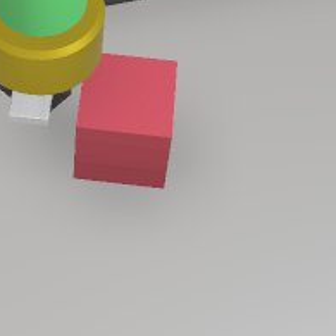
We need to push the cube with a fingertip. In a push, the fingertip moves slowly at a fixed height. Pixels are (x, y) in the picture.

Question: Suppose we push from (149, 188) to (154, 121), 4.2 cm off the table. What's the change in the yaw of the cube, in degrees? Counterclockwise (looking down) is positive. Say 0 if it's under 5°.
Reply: 20

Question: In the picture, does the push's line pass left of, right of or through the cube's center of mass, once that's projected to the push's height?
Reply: Right of it

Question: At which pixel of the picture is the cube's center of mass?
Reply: (125, 120)

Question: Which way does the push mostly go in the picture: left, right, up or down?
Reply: up
